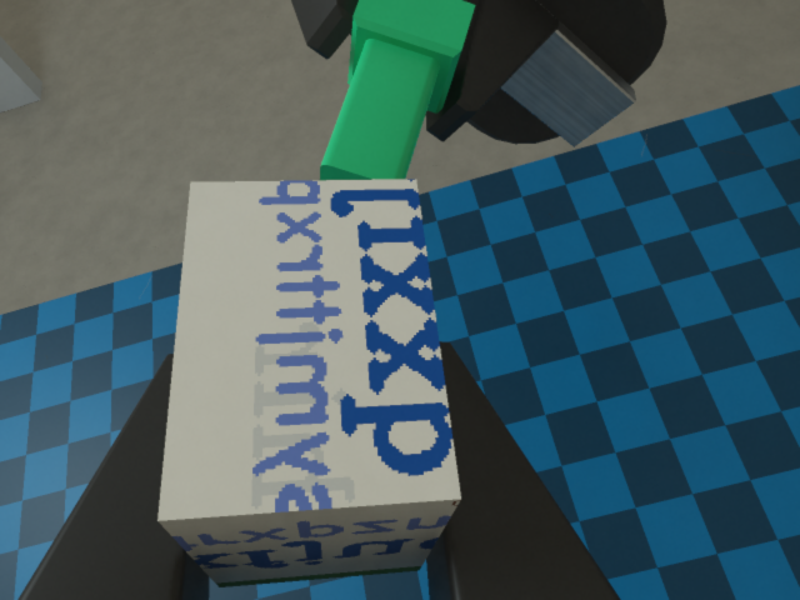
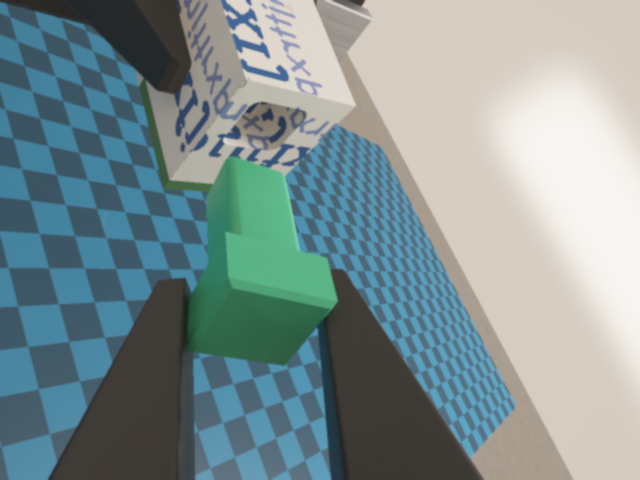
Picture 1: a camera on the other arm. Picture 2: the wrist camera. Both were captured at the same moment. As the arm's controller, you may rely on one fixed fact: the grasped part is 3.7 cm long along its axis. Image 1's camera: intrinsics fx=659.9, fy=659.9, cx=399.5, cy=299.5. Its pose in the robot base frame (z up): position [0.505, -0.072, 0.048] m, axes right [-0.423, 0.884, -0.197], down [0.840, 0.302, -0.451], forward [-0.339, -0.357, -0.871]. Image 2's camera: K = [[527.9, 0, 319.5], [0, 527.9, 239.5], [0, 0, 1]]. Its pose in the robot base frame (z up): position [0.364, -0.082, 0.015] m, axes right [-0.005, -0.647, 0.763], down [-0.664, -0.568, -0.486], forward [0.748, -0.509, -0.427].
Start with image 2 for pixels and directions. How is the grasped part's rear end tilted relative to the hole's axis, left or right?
left
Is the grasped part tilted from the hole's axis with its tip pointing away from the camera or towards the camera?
away
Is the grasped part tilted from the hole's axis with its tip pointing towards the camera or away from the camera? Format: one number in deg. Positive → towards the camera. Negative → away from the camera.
-24
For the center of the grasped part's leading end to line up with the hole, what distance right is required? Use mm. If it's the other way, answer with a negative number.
8
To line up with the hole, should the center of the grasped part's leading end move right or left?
right
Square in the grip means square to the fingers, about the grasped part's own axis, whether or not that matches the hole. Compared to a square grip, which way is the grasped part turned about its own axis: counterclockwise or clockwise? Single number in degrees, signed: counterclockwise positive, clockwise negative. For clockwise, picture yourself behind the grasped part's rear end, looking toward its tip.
-26
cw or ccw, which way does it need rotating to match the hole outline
cw
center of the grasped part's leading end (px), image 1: (358, 194)
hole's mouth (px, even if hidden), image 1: (324, 236)
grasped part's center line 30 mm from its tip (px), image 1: (406, 51)
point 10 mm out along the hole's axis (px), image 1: (322, 186)
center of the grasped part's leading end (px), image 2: (245, 188)
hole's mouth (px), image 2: (265, 127)
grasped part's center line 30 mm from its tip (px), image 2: (257, 297)
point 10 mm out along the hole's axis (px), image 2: (278, 165)
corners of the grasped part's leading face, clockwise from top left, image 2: (227, 154), (287, 174), (261, 219), (203, 202)
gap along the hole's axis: 13 mm
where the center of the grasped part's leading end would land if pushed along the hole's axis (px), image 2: (230, 138)
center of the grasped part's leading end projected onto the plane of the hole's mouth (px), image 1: (363, 256)
